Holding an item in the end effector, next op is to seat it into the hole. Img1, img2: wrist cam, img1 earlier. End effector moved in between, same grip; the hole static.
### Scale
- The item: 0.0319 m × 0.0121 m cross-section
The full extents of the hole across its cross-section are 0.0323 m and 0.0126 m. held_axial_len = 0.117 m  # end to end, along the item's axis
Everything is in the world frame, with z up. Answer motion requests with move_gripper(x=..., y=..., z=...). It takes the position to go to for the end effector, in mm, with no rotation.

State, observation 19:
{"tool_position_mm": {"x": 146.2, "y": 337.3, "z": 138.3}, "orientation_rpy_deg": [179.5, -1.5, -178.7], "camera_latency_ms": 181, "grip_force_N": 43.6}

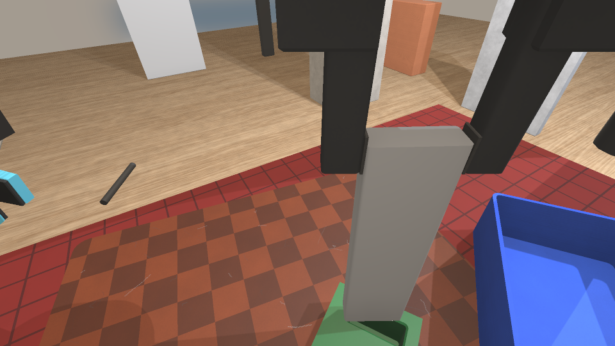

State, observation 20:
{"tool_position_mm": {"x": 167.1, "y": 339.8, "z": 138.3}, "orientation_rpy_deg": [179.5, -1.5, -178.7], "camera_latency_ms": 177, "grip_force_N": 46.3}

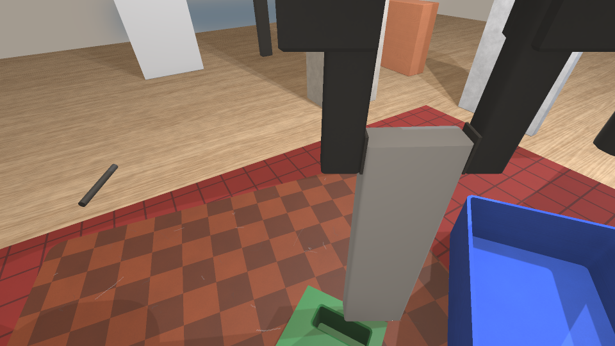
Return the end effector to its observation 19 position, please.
move_gripper(x=146.2, y=337.3, z=138.3)
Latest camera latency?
177 ms
